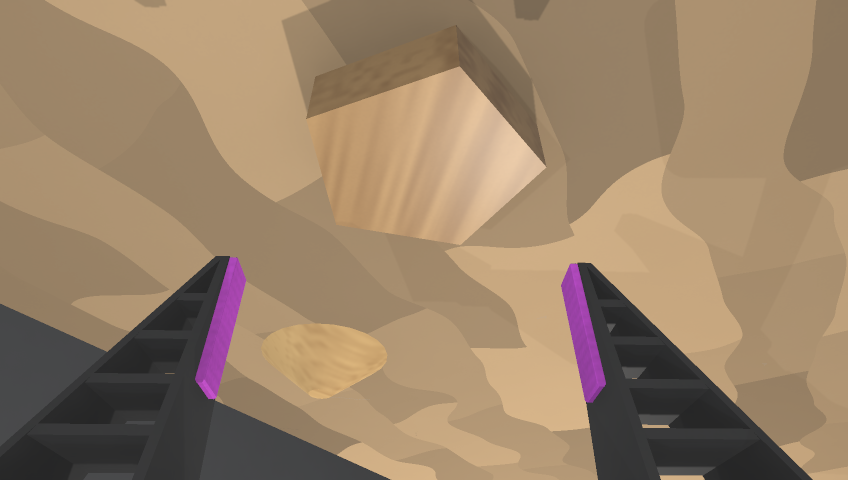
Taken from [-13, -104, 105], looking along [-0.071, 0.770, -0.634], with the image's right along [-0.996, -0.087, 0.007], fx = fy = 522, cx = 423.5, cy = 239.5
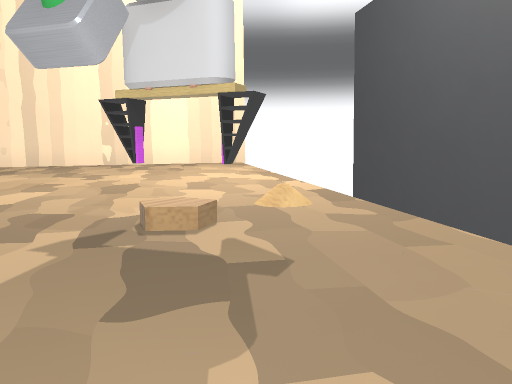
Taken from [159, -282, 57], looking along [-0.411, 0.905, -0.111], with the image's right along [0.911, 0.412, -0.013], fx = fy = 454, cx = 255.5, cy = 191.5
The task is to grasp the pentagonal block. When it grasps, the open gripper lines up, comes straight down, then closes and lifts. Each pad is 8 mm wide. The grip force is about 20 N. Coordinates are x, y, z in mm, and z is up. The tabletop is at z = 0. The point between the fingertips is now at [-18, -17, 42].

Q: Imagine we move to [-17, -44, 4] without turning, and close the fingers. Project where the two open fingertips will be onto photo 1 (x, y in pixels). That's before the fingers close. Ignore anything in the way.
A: [258, 44] and [568, 54]

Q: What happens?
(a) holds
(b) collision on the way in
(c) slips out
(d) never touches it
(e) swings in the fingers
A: c

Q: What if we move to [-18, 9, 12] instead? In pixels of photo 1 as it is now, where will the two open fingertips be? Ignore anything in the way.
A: [283, 234] and [518, 239]
